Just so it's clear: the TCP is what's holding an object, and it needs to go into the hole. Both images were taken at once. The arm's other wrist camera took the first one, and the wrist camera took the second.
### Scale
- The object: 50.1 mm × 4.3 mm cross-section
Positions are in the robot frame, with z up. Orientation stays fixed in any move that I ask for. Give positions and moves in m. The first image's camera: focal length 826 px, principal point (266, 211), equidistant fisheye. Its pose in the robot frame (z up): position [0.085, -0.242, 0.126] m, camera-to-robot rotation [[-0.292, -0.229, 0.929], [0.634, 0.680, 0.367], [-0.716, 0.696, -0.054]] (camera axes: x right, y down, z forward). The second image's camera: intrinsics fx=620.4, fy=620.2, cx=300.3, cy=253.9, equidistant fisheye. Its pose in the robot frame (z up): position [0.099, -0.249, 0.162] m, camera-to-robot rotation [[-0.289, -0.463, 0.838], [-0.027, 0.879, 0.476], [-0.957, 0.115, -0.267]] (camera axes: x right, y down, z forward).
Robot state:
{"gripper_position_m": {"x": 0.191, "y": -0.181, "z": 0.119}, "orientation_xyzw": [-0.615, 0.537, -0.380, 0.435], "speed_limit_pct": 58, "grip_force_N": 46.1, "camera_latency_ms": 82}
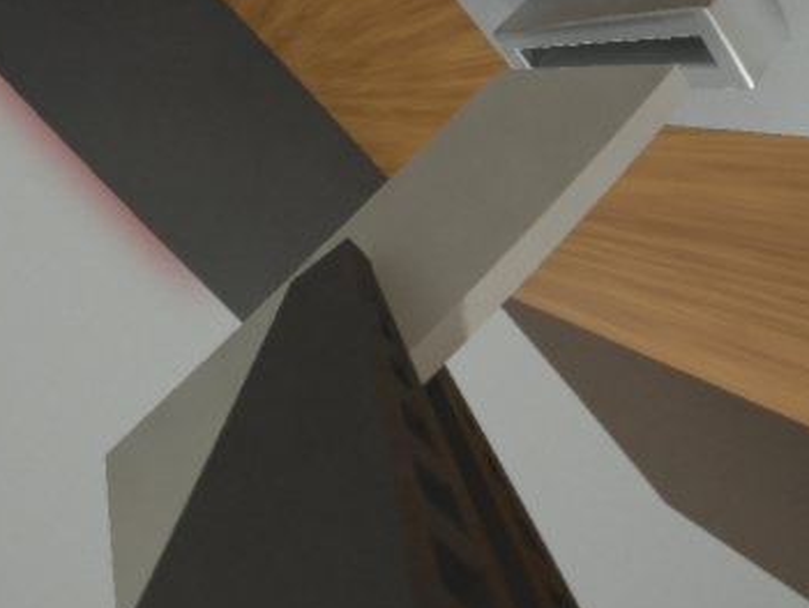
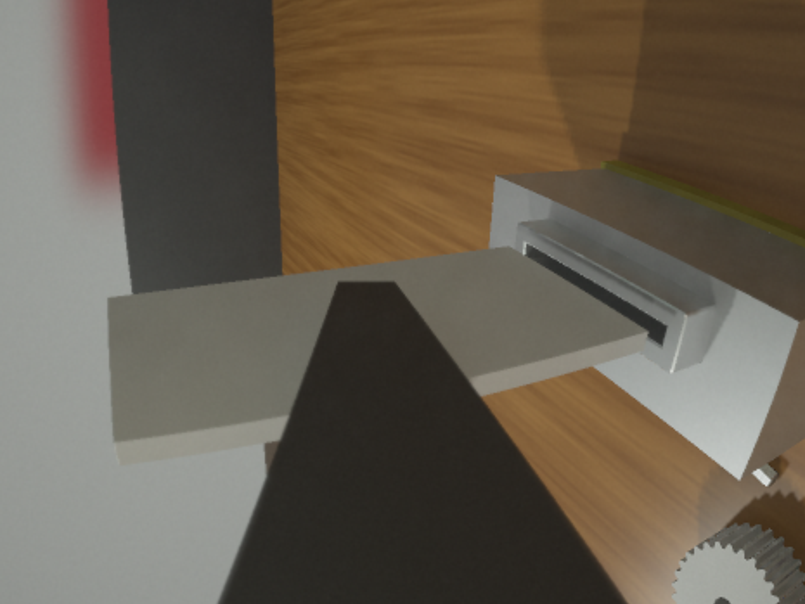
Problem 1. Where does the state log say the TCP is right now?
{"x": 0.191, "y": -0.181, "z": 0.119}
